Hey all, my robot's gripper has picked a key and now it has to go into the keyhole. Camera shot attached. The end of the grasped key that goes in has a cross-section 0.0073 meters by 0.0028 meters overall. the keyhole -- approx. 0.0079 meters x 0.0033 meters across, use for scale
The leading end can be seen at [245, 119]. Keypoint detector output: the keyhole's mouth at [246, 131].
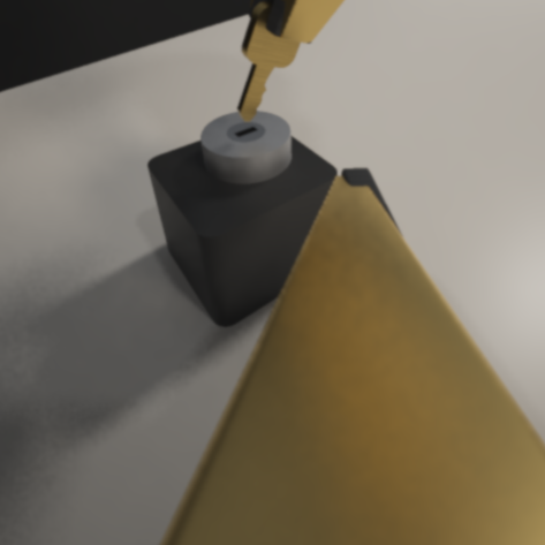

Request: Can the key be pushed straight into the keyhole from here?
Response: Not yet. Tilt the key's upper end 22° left and 4° toward the camera, pivoting on its leading end. Move the key 3.4 mm away from the camera. Then push it straight in.
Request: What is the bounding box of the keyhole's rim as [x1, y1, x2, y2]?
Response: [233, 126, 258, 137]
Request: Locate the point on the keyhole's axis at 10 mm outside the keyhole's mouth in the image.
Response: [243, 106]
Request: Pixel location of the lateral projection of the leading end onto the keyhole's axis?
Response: [244, 114]
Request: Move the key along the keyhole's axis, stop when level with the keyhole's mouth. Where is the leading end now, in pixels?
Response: [246, 137]
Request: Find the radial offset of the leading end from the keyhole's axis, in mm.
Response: 3.4
